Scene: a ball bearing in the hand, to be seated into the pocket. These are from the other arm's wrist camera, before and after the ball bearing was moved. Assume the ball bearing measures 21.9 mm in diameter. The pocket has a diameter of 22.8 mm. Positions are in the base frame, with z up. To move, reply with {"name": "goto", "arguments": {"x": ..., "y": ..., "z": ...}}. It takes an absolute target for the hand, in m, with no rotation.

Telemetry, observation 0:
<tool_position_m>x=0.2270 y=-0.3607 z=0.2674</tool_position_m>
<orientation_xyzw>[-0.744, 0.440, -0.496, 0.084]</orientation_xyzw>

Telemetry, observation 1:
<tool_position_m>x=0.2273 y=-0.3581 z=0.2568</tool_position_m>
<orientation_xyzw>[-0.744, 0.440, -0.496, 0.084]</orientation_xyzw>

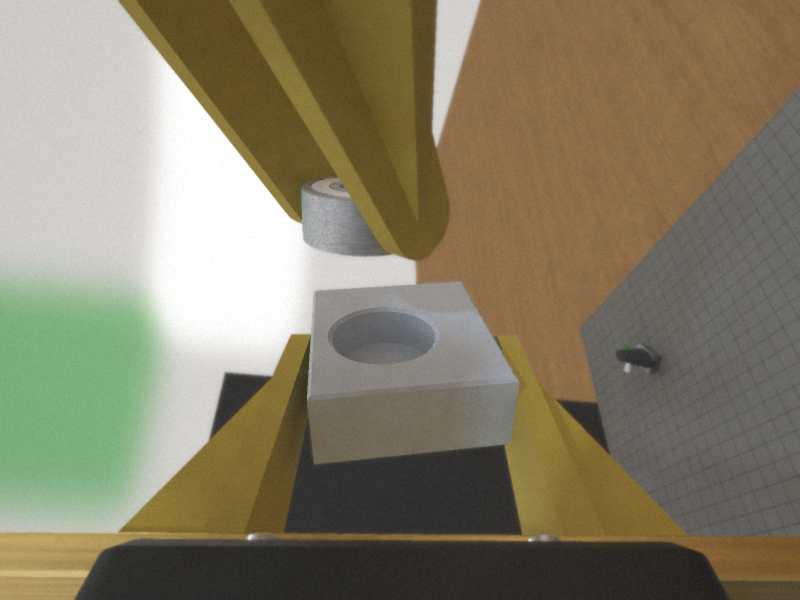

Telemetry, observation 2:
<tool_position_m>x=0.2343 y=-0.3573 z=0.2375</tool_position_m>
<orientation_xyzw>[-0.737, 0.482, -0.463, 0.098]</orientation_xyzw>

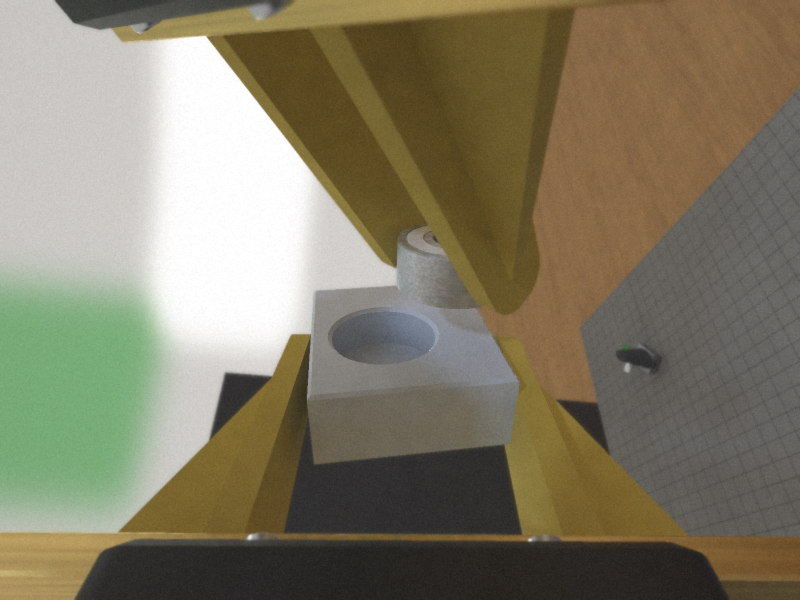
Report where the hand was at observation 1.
x=0.2273 y=-0.3581 z=0.2568

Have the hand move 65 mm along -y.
{"name": "goto", "arguments": {"x": 0.2343, "y": -0.4223, "z": 0.2375}}
